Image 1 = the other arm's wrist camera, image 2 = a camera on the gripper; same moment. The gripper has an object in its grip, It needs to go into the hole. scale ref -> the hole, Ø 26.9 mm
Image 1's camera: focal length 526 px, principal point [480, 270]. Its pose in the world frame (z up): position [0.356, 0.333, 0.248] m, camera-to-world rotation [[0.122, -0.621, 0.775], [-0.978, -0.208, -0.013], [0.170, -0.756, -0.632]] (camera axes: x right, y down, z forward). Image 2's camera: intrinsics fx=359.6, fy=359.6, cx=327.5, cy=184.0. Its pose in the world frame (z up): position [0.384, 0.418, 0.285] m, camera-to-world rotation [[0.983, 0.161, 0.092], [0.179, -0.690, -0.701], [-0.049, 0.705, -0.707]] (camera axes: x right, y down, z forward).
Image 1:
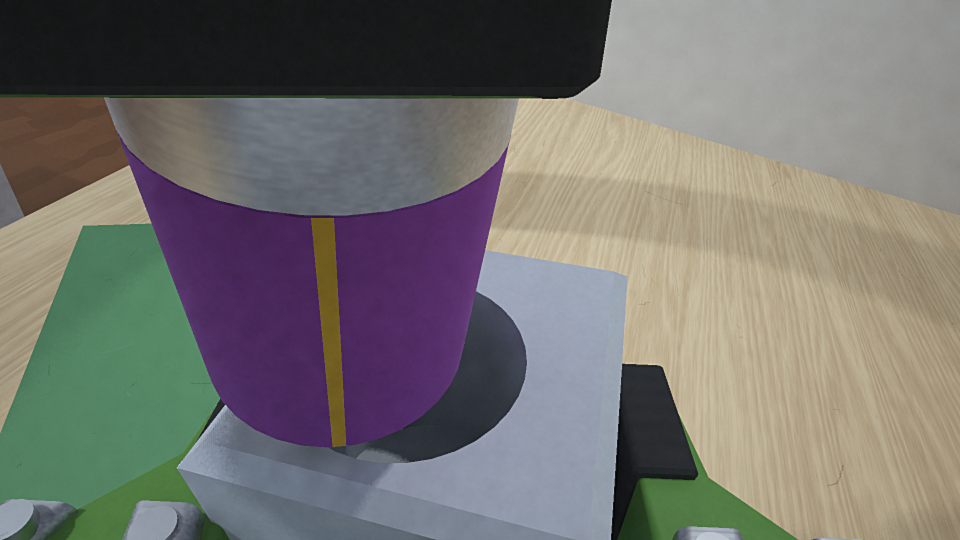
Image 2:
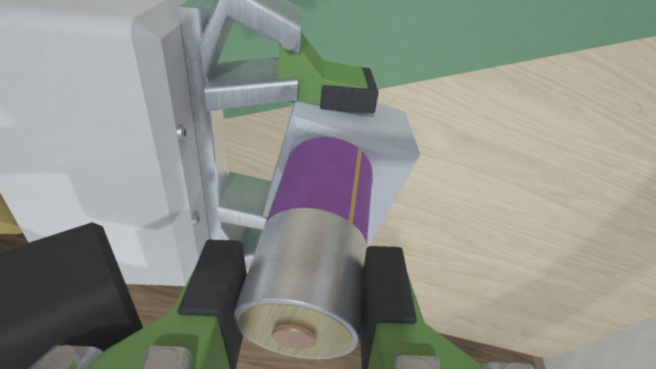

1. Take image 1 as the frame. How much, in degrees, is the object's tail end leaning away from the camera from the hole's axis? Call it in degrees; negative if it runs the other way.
-9
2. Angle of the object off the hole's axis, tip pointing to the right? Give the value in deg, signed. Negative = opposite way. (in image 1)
-6
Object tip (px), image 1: [341, 333]
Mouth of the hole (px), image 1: [407, 354]
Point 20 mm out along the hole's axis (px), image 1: [391, 202]
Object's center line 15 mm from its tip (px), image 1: [336, 227]
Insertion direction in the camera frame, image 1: [-0.01, 0.78, 0.63]
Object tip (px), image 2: [329, 171]
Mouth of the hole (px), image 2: [331, 180]
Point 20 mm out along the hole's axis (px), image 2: [330, 222]
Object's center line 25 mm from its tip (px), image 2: [315, 236]
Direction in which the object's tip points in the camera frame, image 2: [0.14, -0.68, 0.71]
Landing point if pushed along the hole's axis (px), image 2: [329, 163]
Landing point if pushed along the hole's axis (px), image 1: [347, 359]
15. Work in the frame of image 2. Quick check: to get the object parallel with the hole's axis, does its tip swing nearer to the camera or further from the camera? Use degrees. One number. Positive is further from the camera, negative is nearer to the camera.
8
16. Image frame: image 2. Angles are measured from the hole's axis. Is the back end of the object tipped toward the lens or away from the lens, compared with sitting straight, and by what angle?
Away from the lens, 8°
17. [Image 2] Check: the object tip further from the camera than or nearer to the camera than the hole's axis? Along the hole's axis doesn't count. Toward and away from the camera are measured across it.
Nearer
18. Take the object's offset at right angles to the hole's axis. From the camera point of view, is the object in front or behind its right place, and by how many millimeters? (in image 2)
In front, 7 mm
